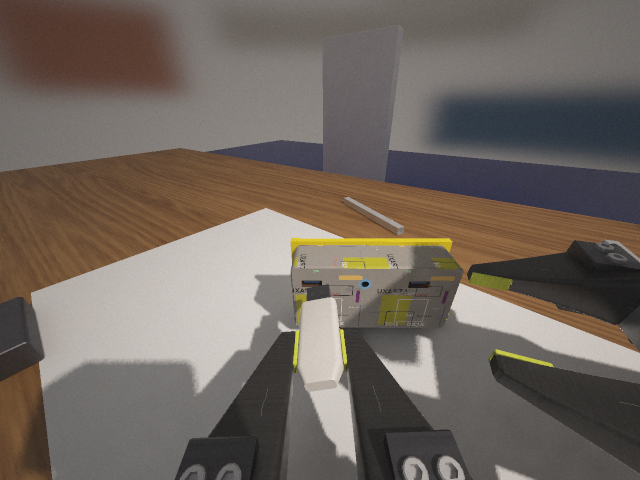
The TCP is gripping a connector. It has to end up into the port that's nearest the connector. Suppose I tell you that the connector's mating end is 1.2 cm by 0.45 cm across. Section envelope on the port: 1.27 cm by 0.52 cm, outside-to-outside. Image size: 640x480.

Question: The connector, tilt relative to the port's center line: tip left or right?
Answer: Left
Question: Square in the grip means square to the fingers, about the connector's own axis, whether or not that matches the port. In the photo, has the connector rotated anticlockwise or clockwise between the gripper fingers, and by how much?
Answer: It has rotated 12° anticlockwise between the fingers.
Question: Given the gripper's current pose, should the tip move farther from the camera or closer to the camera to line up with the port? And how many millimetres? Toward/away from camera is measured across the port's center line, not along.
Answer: Farther, 9.7 mm
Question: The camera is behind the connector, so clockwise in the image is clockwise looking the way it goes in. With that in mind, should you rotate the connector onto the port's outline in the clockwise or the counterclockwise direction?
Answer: Rotate it in the clockwise direction.
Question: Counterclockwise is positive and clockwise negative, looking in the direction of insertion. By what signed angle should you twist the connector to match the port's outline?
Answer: -12°
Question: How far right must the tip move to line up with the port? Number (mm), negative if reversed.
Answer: -4.2
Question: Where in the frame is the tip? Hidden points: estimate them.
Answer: (318, 288)
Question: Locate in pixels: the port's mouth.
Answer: (311, 283)
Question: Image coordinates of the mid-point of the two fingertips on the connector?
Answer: (319, 334)
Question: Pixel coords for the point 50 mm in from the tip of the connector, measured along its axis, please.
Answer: (320, 383)
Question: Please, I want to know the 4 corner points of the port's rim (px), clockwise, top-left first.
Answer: (301, 280), (322, 280), (322, 287), (301, 286)
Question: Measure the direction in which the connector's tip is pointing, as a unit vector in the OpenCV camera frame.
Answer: [-0.02, -0.50, 0.87]
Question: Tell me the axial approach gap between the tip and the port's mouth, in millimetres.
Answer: 15.2 mm
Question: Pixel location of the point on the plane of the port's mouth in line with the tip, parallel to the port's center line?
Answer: (319, 271)
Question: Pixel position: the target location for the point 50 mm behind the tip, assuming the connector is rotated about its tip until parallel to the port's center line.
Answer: (314, 383)
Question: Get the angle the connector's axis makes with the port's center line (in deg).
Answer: 3 degrees
